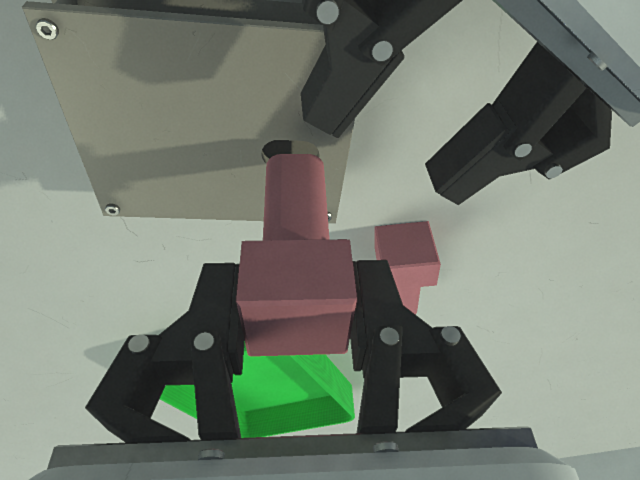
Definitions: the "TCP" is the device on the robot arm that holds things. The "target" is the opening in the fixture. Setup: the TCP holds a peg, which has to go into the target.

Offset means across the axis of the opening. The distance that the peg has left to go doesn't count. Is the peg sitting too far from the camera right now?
No

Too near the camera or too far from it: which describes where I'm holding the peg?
Too near the camera.

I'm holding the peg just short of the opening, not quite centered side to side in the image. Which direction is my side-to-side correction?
Leftward.

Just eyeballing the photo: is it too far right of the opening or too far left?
It's too far right.

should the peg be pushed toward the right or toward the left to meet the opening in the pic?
toward the left

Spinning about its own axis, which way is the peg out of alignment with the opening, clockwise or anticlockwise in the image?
It's out anticlockwise.

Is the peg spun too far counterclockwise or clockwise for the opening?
Counterclockwise
